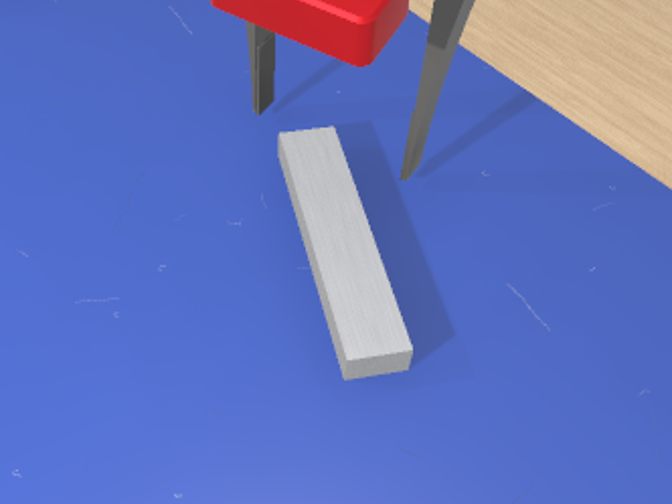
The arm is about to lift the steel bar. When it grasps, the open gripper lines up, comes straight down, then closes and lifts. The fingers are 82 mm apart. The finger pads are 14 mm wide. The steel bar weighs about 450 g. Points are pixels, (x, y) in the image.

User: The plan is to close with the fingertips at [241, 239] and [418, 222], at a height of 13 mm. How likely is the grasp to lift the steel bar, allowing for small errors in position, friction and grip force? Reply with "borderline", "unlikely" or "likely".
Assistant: borderline
